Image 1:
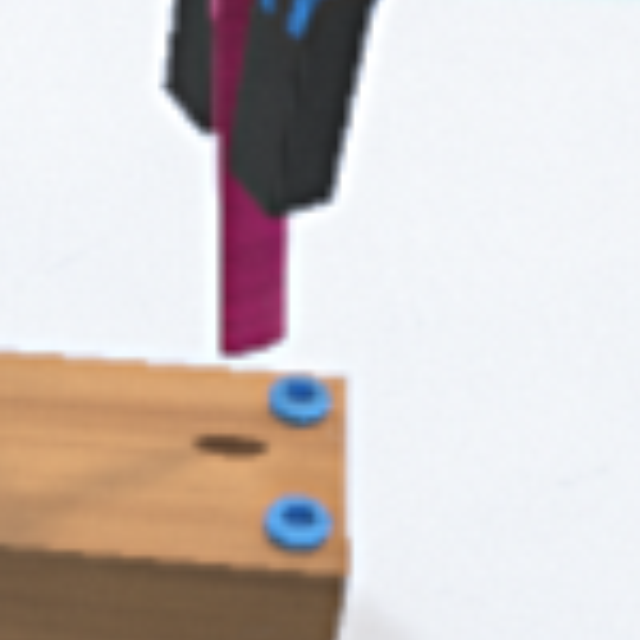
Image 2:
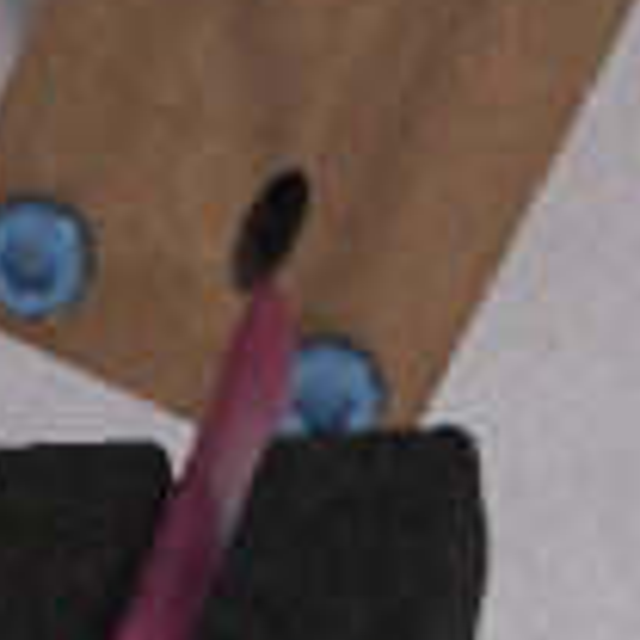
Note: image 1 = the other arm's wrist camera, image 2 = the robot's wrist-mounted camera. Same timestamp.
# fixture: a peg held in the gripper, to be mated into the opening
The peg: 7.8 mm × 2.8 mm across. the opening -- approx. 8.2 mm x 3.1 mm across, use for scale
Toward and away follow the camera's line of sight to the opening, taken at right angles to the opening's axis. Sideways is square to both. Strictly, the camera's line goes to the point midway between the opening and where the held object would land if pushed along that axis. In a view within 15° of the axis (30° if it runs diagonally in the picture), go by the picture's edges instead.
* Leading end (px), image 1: [253, 346]
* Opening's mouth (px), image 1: [231, 446]
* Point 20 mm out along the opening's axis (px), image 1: [247, 308]
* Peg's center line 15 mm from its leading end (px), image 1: [253, 234]
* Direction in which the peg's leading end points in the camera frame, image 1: [0.11, 0.70, 0.71]
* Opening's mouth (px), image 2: [269, 232]
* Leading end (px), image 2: [269, 351]
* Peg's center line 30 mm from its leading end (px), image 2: [199, 558]
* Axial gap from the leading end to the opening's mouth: 12.5 mm
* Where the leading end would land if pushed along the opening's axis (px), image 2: [301, 270]
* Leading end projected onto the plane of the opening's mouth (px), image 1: [243, 430]

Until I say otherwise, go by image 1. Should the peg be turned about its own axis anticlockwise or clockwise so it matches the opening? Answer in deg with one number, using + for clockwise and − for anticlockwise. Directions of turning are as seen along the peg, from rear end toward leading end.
+26.8

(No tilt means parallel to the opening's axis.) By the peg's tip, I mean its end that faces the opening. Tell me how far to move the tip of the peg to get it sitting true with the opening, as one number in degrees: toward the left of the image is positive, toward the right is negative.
5.2°

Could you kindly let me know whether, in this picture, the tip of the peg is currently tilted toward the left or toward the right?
The tip is tilted toward the right.

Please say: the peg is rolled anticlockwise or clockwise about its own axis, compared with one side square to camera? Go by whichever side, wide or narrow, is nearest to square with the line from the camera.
Anticlockwise

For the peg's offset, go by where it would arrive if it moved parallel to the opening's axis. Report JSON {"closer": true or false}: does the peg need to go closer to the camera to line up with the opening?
{"closer": true}

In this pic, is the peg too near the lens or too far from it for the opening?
Too far

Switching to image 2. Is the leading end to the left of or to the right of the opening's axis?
Right

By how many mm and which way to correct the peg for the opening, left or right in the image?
2.5 mm left

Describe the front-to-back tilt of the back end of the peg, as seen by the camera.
Leaning toward the camera

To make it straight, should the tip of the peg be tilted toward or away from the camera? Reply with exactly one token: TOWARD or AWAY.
TOWARD
